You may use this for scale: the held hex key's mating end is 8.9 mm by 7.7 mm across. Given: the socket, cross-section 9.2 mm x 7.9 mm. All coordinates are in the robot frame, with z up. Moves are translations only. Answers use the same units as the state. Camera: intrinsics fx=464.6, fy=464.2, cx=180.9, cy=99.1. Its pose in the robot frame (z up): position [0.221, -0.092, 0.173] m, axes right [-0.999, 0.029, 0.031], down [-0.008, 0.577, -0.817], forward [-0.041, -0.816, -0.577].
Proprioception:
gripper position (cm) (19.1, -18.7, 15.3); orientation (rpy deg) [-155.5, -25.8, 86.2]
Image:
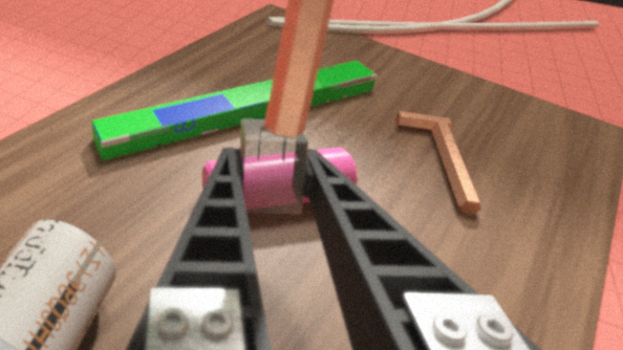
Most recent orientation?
[-155.5, -25.8, 86.2]
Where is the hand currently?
(19.1, -18.7, 15.3)
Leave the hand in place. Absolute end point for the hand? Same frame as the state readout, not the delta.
(19.1, -18.7, 15.3)
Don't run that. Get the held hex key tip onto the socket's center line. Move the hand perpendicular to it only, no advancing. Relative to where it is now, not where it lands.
(-0.8, -3.7, -1.3)
